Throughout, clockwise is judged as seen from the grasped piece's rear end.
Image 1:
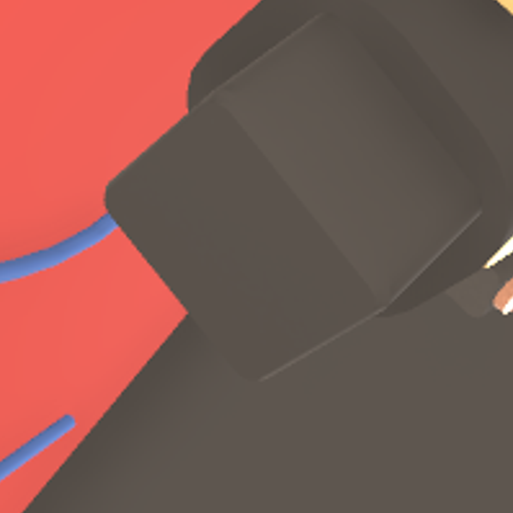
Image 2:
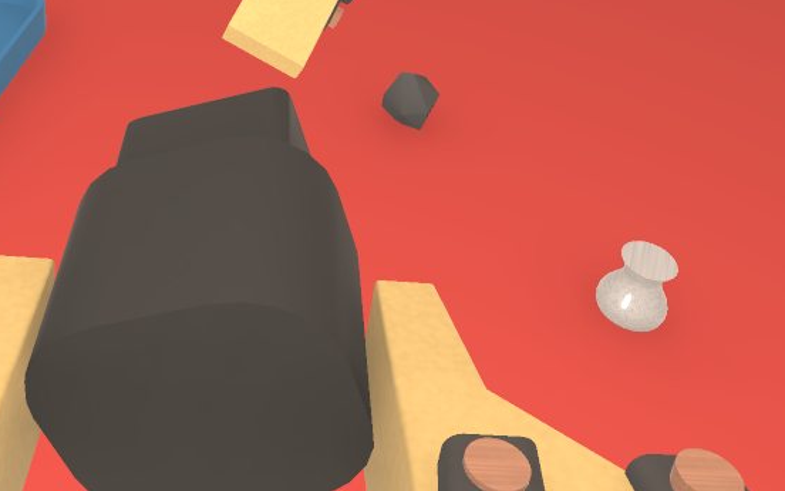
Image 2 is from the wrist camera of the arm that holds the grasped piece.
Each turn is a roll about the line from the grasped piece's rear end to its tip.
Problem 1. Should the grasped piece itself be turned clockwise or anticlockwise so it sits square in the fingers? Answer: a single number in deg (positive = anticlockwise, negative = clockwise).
-22
